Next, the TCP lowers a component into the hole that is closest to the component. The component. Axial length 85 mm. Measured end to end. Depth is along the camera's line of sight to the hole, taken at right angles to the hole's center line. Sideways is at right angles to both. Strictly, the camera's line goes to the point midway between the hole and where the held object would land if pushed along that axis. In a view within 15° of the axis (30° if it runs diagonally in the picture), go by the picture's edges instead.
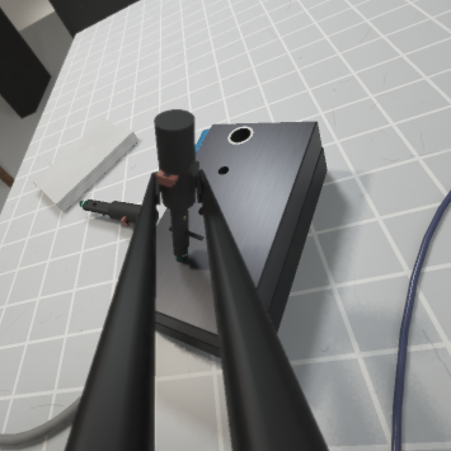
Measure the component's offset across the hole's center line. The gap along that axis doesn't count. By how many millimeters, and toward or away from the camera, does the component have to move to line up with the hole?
1.8 mm away from the camera.
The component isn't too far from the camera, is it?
No, it isn't.
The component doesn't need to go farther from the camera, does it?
Yes, it does.
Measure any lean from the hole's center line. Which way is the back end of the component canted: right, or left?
It's canted right.
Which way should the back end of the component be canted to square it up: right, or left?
It should be canted left.
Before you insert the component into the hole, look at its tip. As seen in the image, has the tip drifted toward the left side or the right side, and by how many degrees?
The left side, 20 degrees
